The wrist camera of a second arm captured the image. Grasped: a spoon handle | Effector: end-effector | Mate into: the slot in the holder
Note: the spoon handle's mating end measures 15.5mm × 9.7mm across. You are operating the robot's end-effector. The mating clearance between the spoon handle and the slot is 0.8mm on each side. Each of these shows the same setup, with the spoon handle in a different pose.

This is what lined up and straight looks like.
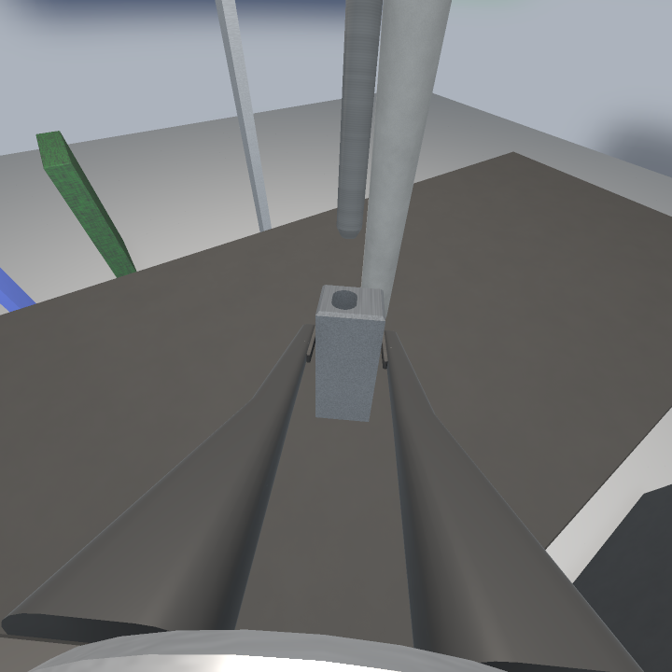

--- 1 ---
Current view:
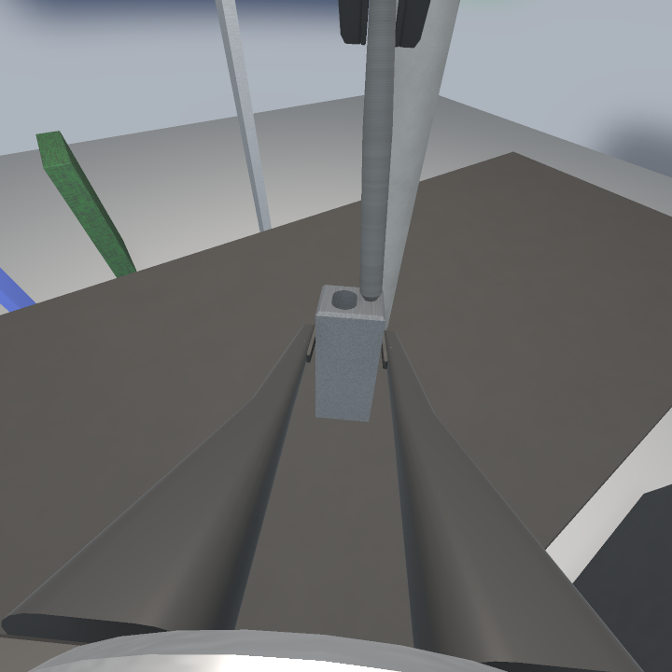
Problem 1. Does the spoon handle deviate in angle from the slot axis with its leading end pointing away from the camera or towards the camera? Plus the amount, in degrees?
0°

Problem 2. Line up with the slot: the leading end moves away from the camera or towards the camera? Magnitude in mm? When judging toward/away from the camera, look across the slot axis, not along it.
2.8 mm towards

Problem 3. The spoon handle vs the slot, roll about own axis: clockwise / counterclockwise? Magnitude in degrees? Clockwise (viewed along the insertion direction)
0°
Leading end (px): [370, 296]
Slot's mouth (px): [344, 299]
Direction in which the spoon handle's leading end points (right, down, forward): [0.02, 0.79, 0.61]

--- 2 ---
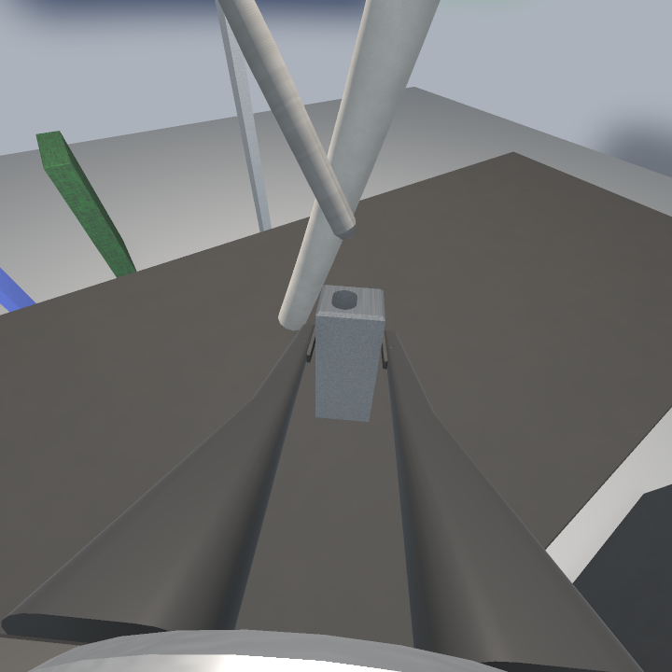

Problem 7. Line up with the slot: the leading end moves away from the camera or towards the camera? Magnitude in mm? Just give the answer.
6.0 mm towards

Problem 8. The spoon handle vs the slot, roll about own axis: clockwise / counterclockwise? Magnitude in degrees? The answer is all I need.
5° counterclockwise
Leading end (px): [348, 235]
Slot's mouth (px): [344, 299]
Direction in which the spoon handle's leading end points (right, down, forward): [0.44, 0.71, 0.54]
